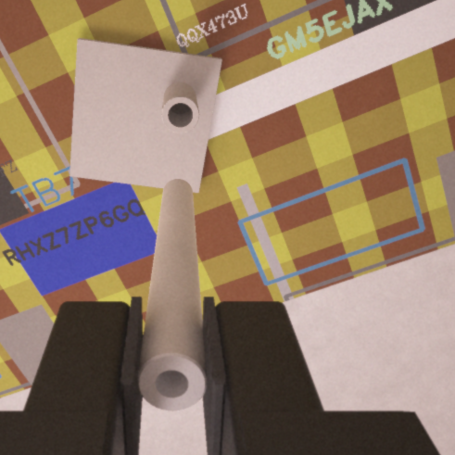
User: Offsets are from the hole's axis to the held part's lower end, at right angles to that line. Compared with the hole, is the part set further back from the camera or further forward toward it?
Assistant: Further back
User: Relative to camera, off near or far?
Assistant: Far
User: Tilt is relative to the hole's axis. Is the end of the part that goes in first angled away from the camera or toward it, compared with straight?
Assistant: away
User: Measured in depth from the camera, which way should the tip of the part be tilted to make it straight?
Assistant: Toward the camera
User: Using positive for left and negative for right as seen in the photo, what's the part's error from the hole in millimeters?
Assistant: +1.9 mm
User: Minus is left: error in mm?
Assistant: -1.9 mm
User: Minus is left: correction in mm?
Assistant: 1.9 mm
